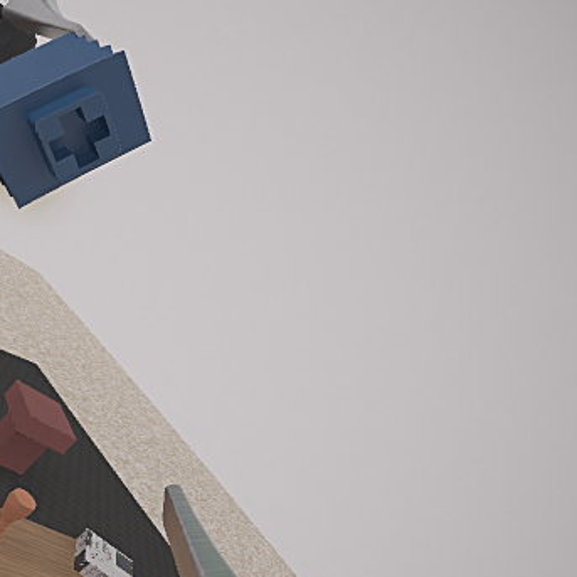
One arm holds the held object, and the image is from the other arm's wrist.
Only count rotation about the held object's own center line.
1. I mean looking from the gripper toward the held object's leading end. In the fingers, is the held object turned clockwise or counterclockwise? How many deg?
Counterclockwise, 23°

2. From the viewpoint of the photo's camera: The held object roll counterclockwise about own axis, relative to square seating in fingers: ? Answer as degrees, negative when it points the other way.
-23

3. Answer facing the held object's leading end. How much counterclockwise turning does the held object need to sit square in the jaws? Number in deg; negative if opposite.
23

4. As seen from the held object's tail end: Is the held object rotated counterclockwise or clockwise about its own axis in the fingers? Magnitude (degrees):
Counterclockwise, 23°
